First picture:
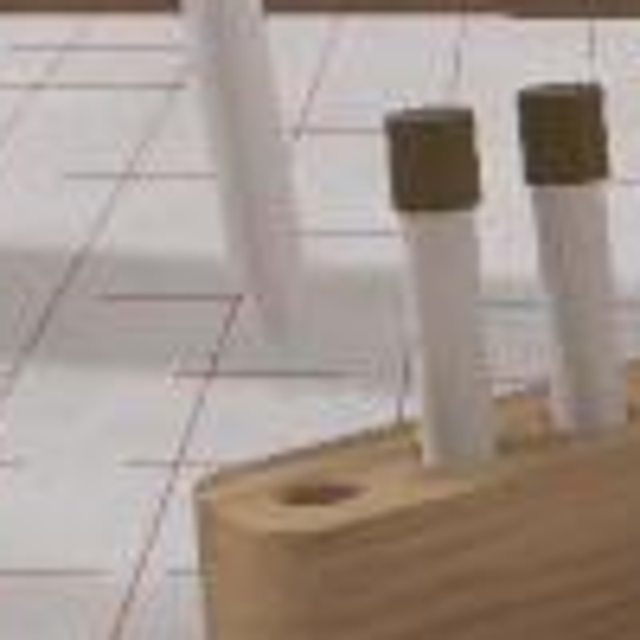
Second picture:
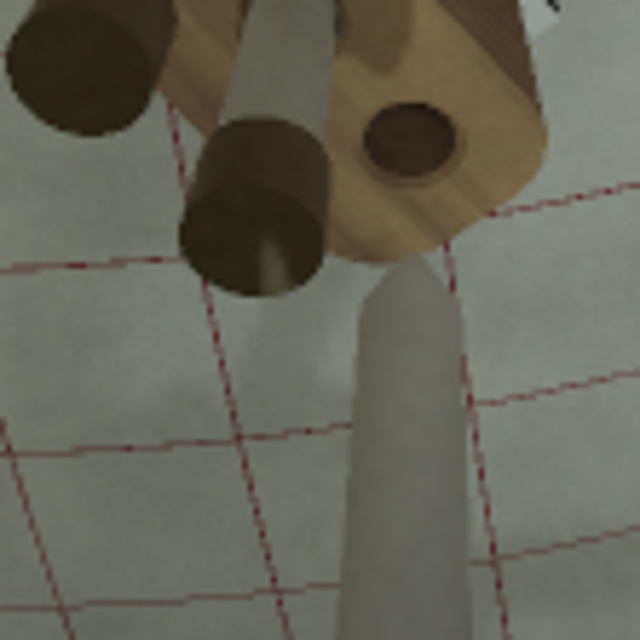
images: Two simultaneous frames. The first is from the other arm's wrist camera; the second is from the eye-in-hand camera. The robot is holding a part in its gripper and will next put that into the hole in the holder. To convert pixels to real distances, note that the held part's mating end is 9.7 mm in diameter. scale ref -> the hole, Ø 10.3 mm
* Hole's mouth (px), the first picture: (322, 488)
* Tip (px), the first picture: (279, 340)
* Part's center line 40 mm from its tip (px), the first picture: (225, 20)
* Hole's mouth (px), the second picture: (410, 144)
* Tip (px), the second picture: (411, 261)
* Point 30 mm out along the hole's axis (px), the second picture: (411, 297)
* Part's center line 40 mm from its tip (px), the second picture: (405, 559)
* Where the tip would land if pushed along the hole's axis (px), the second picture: (410, 171)
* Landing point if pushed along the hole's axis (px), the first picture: (293, 490)
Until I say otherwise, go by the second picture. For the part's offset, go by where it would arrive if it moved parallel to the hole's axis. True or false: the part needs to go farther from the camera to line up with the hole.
False
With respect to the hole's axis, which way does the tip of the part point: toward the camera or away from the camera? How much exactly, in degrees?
Toward, 5°
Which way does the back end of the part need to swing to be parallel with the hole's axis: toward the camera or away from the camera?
Toward
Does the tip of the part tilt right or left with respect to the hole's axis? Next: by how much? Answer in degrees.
Right, 1°
